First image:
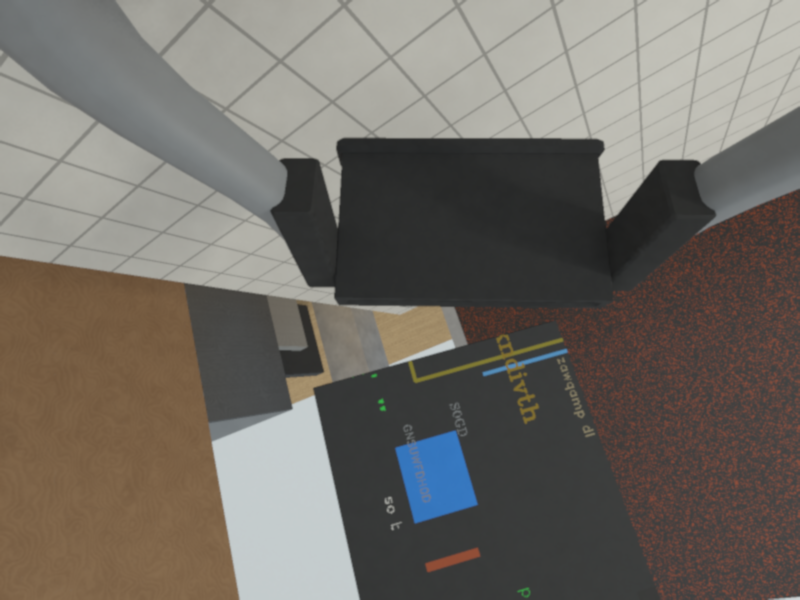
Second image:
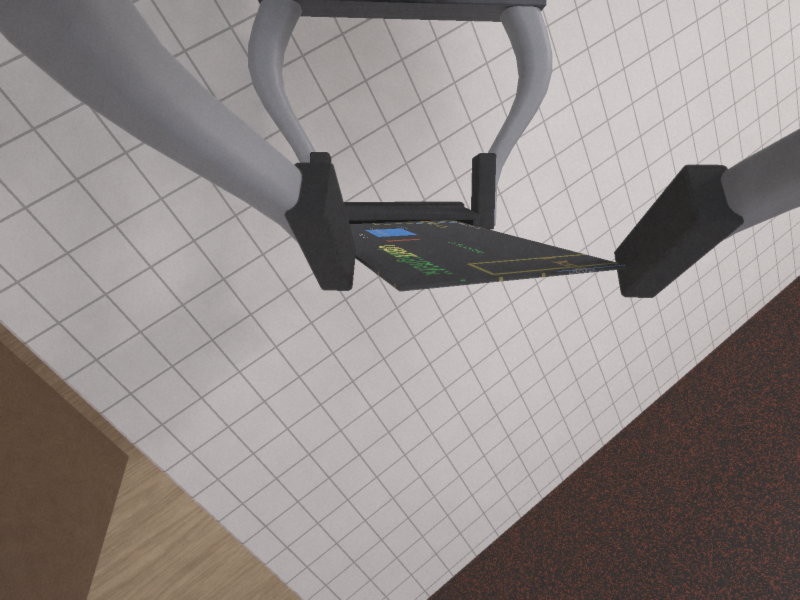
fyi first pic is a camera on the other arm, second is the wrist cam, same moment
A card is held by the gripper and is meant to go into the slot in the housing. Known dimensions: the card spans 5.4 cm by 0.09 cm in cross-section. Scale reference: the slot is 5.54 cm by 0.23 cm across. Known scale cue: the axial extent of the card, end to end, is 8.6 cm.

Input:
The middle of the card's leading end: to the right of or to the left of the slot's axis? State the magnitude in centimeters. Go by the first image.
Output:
left, 0.78 cm
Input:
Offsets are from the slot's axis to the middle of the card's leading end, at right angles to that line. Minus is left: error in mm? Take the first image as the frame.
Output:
-7.8 mm
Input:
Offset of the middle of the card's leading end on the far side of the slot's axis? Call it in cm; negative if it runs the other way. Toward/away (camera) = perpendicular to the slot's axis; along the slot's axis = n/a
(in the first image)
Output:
-0.22
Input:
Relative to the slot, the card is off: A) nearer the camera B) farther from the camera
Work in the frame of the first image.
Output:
A
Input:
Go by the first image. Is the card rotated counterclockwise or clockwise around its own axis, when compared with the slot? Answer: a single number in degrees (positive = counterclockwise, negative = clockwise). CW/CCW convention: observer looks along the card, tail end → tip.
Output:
0.0
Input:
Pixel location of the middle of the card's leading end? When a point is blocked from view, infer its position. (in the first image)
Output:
(435, 353)
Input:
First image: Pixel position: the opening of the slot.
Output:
(470, 303)
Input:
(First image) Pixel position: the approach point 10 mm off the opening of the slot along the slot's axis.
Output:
(471, 347)
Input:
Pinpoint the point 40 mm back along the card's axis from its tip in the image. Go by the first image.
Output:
(495, 553)
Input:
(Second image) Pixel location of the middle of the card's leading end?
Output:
(387, 223)
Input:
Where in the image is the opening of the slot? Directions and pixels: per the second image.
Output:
(405, 223)
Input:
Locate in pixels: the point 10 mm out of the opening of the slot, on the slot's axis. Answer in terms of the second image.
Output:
(407, 226)
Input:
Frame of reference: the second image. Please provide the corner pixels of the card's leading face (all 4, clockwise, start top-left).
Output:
(319, 225), (448, 219), (448, 222), (319, 228)
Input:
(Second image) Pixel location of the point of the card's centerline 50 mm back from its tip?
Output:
(446, 246)
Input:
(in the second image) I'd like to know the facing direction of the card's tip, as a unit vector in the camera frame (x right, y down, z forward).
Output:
[-0.35, -0.28, 0.89]
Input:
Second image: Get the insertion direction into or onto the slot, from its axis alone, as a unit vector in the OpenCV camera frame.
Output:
[-0.07, -0.30, 0.95]
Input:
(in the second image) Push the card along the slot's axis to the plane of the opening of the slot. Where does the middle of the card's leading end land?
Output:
(386, 219)
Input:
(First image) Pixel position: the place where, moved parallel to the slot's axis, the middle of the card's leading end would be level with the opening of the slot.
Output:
(435, 301)
